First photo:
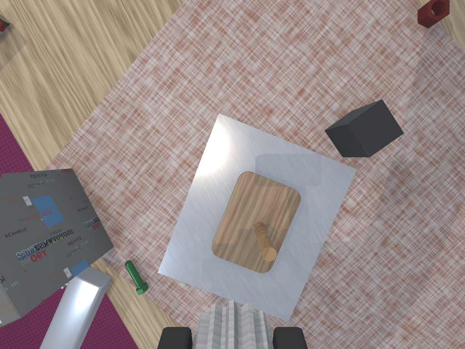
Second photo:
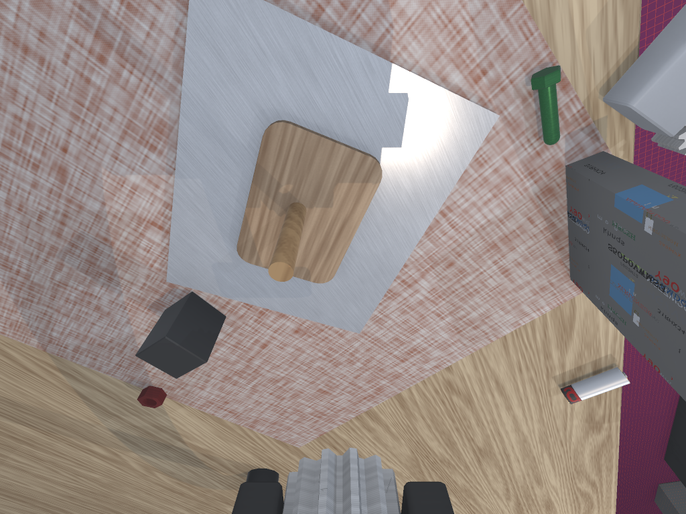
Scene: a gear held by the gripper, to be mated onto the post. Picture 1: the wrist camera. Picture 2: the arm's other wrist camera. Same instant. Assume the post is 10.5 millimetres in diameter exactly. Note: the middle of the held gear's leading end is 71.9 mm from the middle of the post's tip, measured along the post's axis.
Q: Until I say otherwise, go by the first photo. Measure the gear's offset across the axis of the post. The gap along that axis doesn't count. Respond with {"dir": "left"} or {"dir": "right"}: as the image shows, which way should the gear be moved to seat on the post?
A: {"dir": "right"}

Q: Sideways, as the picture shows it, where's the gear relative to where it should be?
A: Too far left

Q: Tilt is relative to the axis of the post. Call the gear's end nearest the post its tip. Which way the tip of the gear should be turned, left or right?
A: It should be turned to the left.

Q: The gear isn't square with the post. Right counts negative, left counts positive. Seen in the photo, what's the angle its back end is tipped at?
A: 3°

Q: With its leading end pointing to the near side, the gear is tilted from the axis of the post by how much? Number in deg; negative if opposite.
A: 14

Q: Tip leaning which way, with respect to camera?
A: Toward the camera.

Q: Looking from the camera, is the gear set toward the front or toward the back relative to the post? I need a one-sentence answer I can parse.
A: It is set toward the front.

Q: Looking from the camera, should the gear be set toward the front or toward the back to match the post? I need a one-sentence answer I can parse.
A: It should be set toward the back.
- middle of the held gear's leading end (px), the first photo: (233, 328)
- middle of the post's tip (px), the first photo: (269, 254)
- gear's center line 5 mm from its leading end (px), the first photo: (233, 343)
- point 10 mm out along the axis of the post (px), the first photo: (271, 261)
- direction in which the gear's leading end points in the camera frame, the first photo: [0.00, -0.32, 0.95]
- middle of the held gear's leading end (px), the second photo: (341, 485)
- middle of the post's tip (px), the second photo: (280, 272)
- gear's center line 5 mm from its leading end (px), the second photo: (341, 509)
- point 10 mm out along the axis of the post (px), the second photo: (276, 288)
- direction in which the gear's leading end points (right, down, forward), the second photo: [0.00, -0.37, 0.93]
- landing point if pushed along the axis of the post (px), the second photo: (342, 287)
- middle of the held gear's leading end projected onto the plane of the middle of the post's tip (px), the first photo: (232, 242)

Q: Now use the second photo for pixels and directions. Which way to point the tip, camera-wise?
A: Toward the camera.
